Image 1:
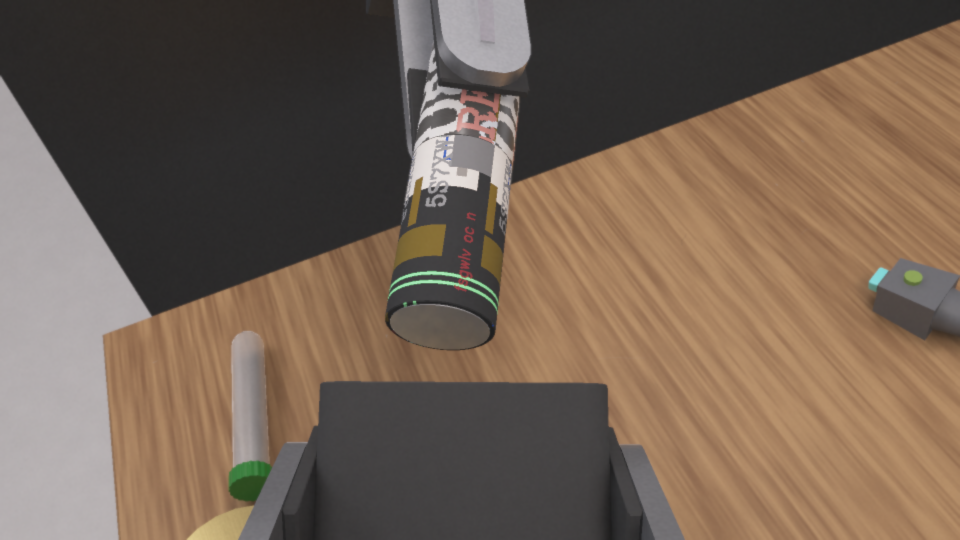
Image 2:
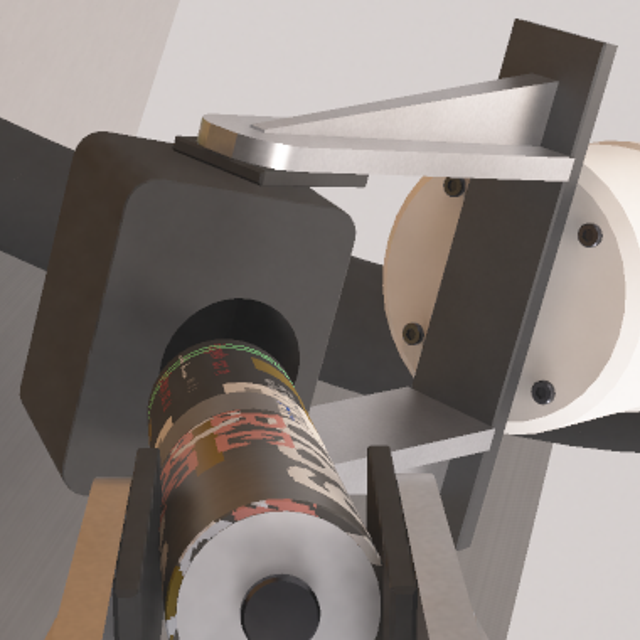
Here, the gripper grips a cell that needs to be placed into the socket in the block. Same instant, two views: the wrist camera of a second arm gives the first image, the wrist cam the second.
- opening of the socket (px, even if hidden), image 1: (451, 388)
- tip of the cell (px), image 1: (439, 328)
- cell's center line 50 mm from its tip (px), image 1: (468, 120)
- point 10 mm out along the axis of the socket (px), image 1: (451, 333)
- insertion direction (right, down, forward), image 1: [-0.01, 0.98, -0.21]
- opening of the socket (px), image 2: (230, 368)
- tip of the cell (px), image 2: (222, 412)
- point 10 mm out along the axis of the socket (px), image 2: (254, 395)
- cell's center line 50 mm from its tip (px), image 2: (257, 536)
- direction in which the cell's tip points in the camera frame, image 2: [-0.11, -0.11, 0.99]
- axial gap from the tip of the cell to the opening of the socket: 11.7 mm
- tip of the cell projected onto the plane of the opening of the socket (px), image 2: (196, 380)
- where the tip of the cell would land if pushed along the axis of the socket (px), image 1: (438, 390)
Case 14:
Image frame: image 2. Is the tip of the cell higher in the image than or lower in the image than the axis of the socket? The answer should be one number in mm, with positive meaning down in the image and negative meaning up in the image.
1.0
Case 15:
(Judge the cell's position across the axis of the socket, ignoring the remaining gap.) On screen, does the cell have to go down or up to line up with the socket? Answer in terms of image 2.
Up
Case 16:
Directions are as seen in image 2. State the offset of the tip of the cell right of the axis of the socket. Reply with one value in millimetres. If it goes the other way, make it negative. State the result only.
-5.4
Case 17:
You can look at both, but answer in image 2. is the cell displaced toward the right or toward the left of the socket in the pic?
toward the left
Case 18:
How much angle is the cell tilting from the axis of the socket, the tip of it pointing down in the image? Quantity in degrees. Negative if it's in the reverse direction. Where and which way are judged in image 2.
10
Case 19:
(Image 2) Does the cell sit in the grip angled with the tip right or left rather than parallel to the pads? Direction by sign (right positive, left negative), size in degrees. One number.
-6
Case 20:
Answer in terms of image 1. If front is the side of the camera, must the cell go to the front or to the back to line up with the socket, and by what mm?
To the front, 5.0 mm.
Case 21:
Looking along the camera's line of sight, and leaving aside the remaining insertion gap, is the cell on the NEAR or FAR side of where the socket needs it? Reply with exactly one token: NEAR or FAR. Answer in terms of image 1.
FAR
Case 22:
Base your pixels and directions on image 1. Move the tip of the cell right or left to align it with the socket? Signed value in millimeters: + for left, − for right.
-2.3
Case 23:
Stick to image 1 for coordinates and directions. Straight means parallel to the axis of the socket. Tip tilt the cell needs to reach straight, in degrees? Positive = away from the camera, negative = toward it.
+17°
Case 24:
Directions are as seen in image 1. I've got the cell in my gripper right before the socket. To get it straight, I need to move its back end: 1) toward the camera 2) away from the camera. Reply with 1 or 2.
1
